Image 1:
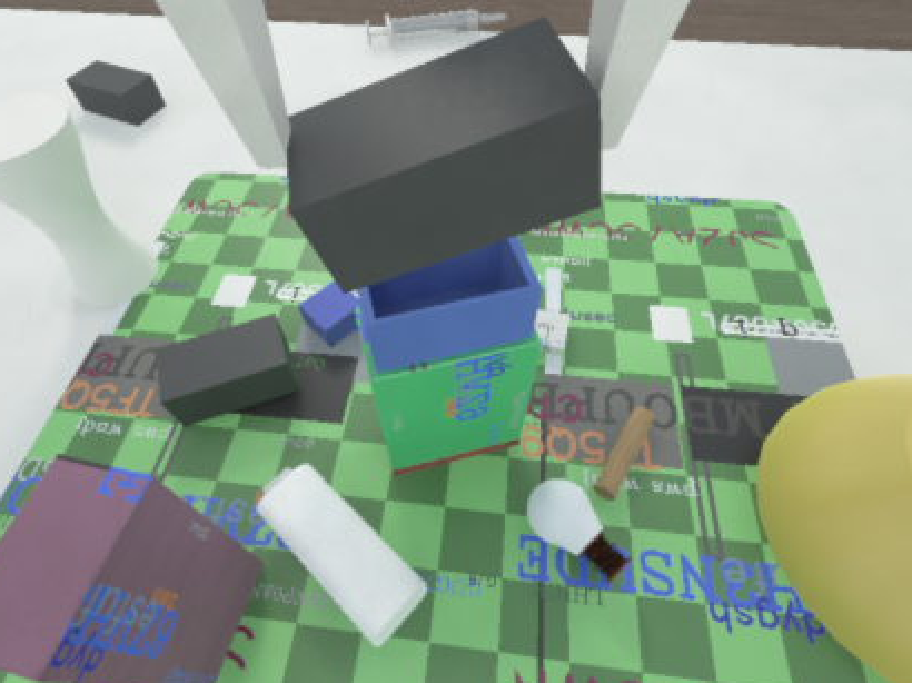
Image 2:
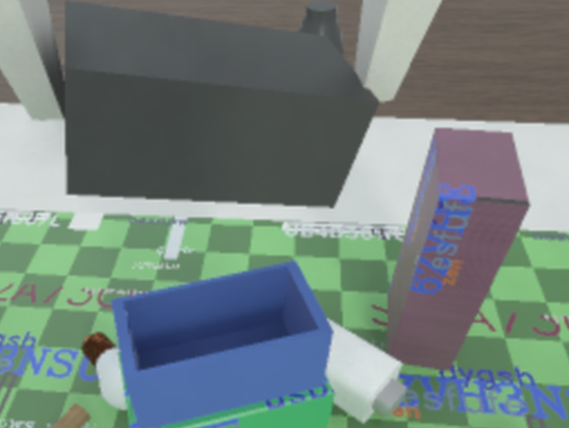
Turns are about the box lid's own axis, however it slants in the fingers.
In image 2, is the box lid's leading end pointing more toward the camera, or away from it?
Away

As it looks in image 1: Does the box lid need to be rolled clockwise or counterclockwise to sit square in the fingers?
Clockwise
